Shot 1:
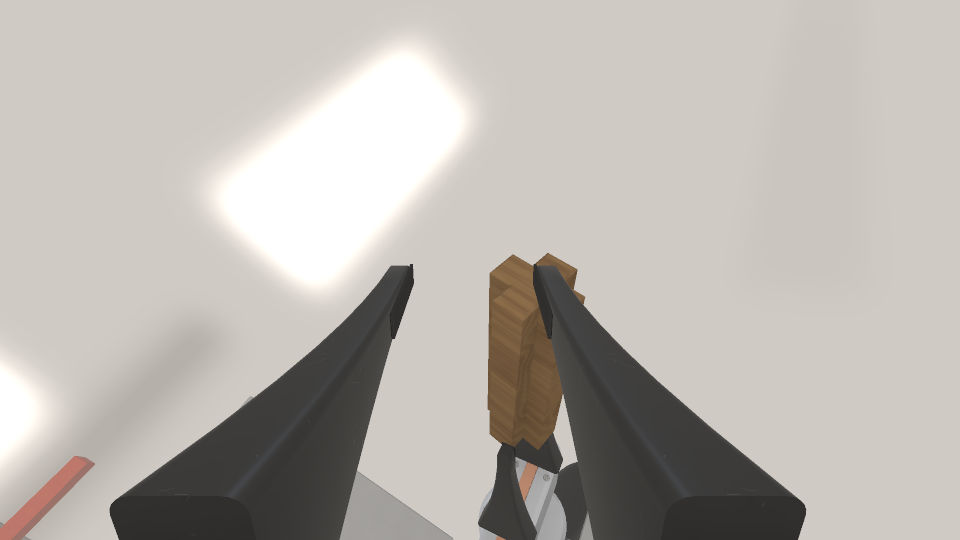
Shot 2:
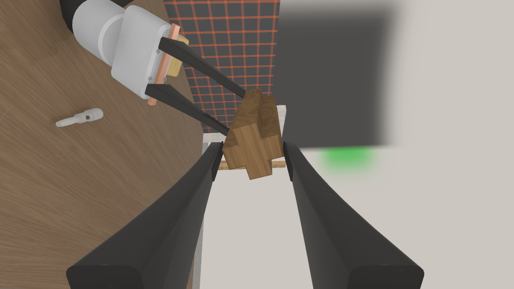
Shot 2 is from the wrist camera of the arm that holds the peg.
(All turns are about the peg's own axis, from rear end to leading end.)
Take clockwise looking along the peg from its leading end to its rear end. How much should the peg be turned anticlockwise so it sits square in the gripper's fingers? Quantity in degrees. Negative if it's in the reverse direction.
+16

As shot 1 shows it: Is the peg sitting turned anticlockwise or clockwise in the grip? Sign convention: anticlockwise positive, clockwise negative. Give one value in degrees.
-16
